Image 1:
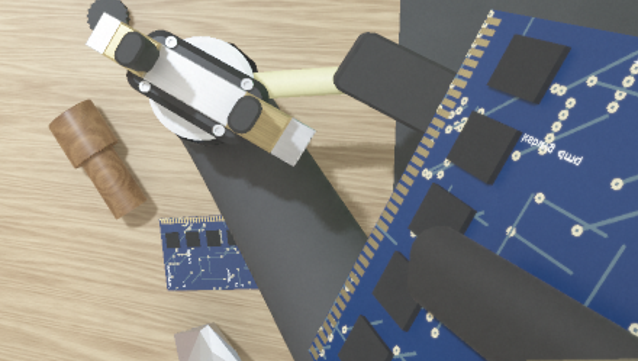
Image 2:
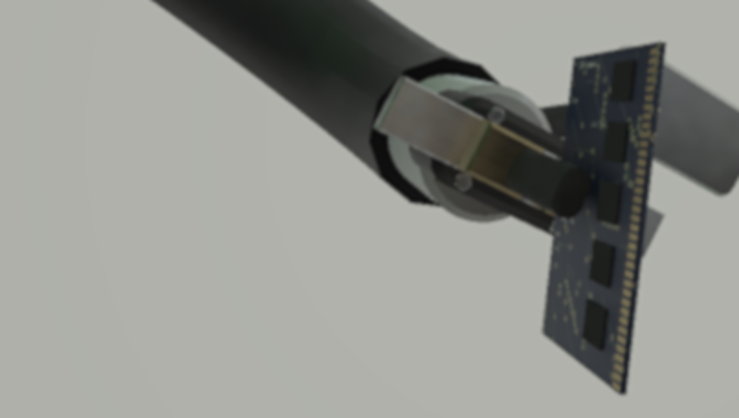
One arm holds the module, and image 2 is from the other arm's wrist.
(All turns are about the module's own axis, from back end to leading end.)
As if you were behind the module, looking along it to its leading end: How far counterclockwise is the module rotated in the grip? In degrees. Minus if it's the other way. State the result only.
-20

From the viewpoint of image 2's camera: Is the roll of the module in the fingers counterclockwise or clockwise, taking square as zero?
counterclockwise

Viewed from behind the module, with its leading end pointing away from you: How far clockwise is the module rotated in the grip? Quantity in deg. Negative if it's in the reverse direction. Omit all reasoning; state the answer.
20
